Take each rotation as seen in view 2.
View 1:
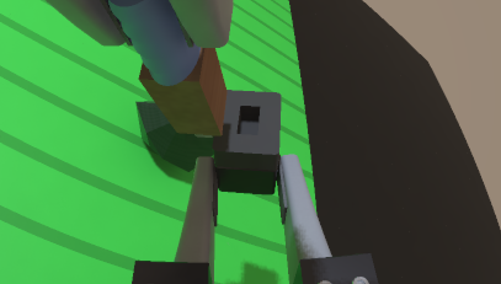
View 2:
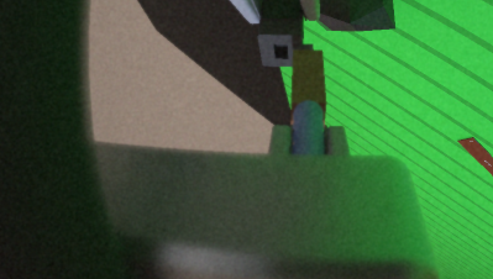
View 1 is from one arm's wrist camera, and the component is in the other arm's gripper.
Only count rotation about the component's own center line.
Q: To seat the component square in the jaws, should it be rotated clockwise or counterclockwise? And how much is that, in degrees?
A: 0°
